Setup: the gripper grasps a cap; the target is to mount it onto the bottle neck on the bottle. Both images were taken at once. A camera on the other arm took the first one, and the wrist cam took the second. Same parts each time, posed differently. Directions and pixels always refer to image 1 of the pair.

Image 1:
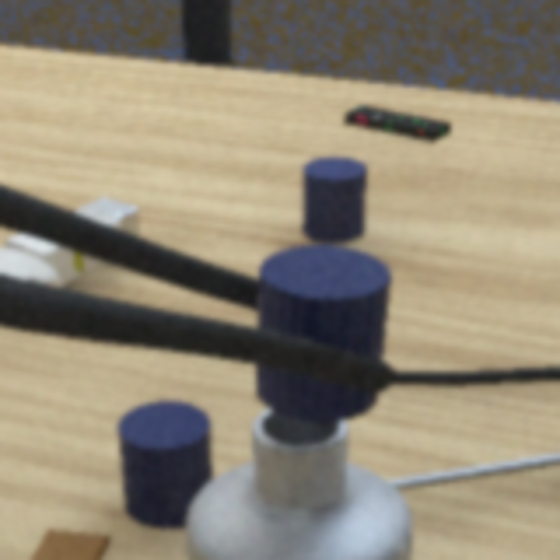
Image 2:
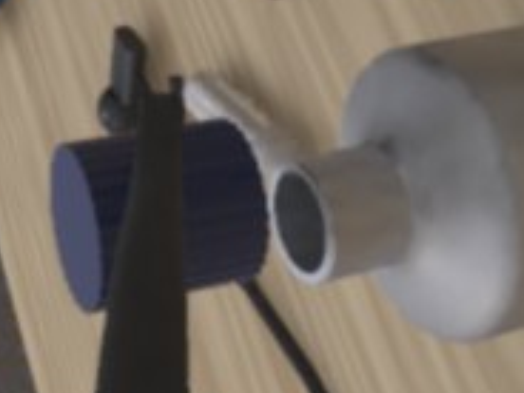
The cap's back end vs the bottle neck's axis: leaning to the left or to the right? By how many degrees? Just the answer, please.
Right, 3°
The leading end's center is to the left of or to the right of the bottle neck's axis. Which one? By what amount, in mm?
Right, 3.3 mm
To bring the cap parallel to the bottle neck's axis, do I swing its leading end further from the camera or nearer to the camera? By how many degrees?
Further, 1°
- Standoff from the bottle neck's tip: 10.8 mm

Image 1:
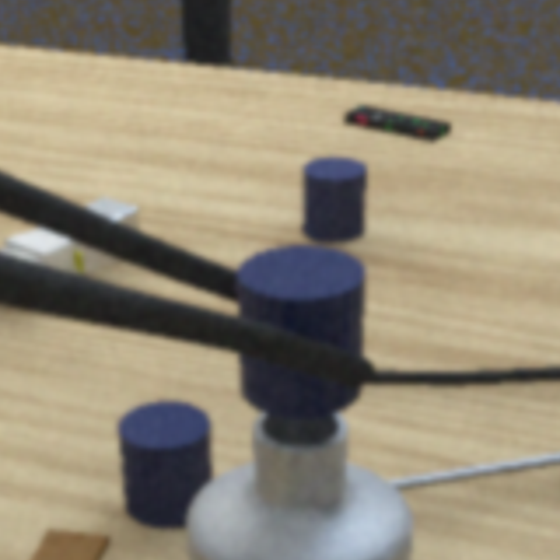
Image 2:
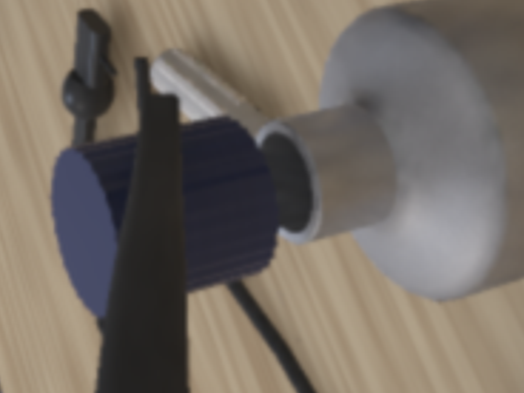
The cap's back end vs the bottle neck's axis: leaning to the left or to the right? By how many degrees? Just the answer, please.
0°
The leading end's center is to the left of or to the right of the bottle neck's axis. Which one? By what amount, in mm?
0.0 mm
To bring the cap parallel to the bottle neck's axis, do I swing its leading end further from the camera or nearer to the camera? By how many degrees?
0°
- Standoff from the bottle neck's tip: 8.5 mm

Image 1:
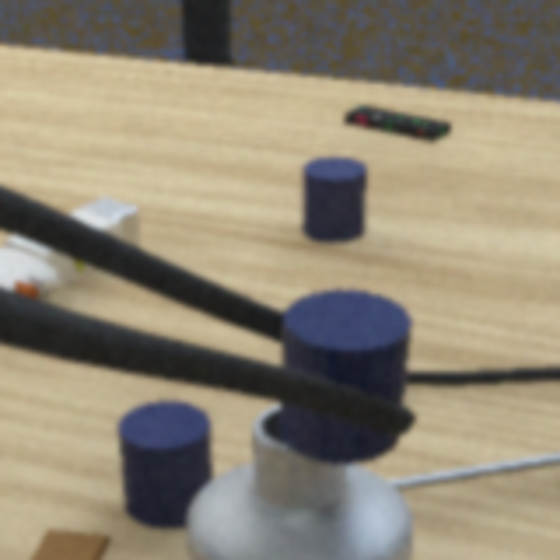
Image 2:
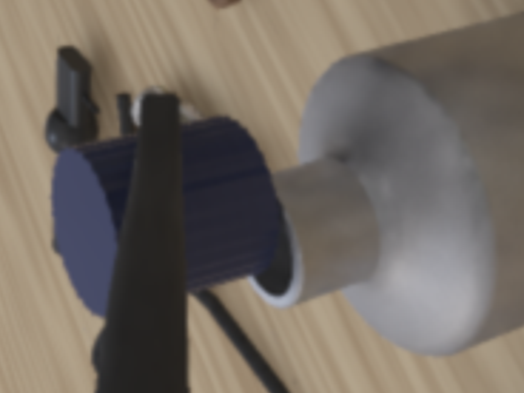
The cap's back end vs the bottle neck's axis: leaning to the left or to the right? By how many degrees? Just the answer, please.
Right, 2°
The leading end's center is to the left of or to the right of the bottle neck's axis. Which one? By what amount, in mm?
Right, 8.0 mm
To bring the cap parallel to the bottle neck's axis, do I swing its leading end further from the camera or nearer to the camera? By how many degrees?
Nearer, 1°
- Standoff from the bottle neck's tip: 0.6 mm

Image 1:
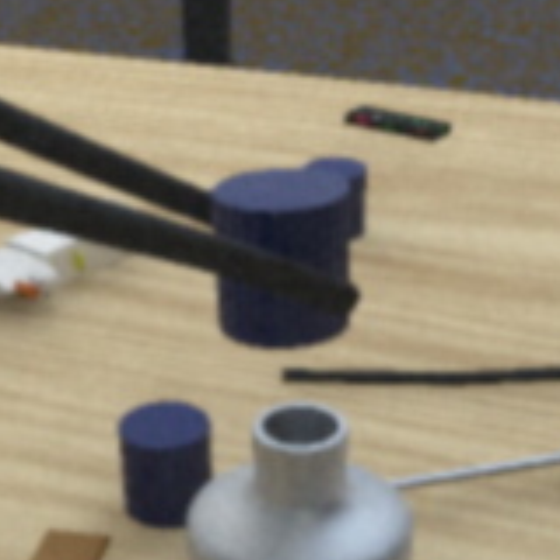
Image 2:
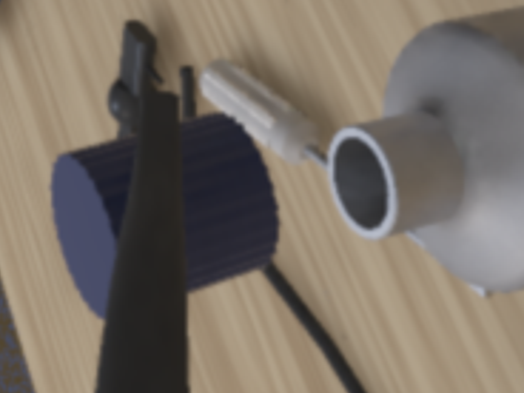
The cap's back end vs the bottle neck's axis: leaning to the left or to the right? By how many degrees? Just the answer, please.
Left, 1°
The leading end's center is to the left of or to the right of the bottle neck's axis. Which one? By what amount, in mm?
Left, 3.2 mm
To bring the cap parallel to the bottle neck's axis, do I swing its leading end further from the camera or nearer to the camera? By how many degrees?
Further, 3°
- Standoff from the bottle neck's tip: 27.9 mm

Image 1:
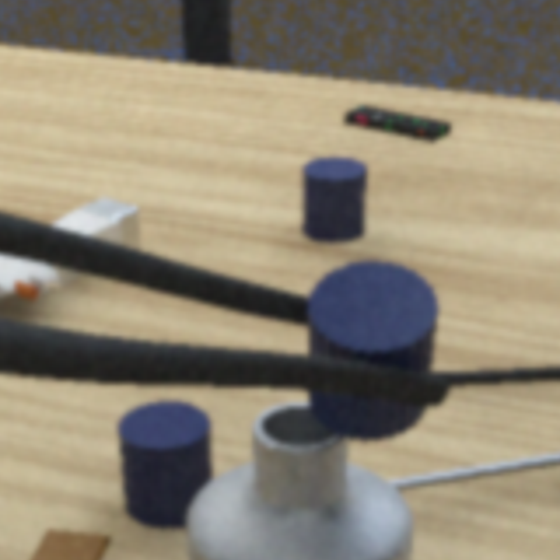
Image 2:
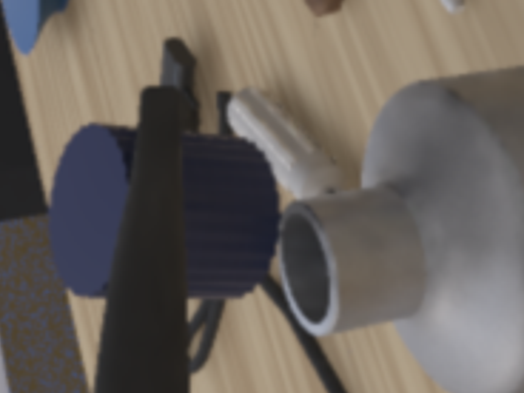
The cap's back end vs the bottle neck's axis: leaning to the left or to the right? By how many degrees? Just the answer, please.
0°
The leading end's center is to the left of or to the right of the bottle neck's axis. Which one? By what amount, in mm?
Right, 13.5 mm
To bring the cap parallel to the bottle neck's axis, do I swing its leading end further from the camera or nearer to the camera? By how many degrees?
Nearer, 18°
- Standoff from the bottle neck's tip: 5.3 mm

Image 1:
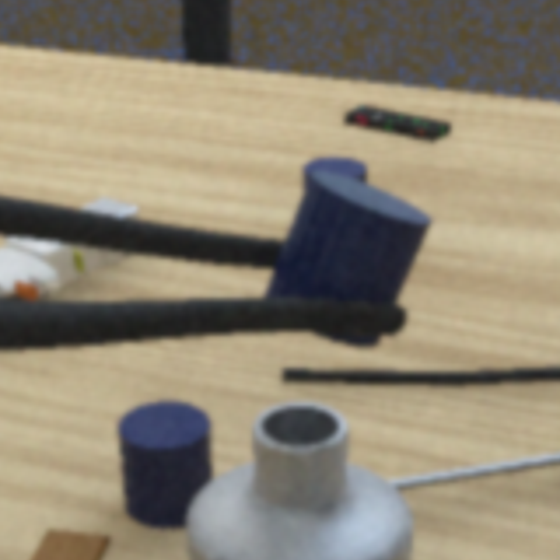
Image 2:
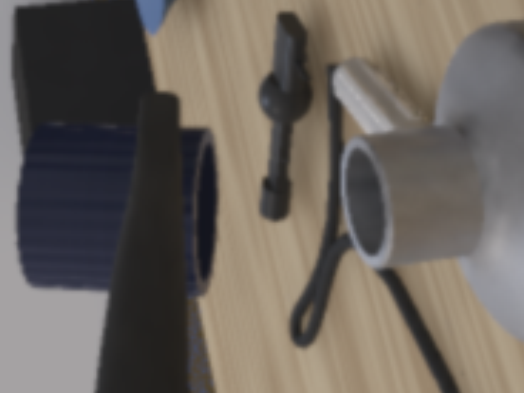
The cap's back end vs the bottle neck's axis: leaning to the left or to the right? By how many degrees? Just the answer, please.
Right, 21°
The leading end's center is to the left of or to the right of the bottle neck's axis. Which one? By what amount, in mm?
Right, 3.9 mm
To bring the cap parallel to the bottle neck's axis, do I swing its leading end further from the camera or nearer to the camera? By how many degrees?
Further, 10°
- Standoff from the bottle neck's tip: 22.5 mm
